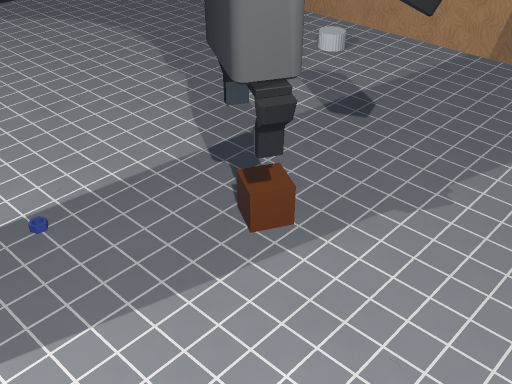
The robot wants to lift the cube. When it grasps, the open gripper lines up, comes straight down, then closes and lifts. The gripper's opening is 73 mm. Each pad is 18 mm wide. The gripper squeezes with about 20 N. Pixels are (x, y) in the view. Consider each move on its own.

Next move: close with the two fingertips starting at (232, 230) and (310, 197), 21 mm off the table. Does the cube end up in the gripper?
No

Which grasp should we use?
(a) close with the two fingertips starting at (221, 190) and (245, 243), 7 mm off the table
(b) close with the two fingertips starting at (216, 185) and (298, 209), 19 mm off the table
(b)

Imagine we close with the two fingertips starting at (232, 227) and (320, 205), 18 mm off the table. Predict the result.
It slips out as the fingers close.

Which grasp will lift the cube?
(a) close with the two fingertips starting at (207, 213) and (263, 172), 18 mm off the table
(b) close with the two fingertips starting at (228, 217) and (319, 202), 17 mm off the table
(b)

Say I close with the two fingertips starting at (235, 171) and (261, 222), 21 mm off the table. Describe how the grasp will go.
It's held firmly, and lifts cleanly.

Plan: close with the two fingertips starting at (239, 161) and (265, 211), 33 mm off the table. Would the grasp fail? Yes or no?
No

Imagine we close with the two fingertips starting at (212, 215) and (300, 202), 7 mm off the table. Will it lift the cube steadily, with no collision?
Yes.

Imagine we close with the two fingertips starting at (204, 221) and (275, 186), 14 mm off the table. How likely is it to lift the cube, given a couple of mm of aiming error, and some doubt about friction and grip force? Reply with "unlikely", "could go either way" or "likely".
unlikely

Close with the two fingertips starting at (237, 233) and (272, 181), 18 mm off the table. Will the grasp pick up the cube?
No
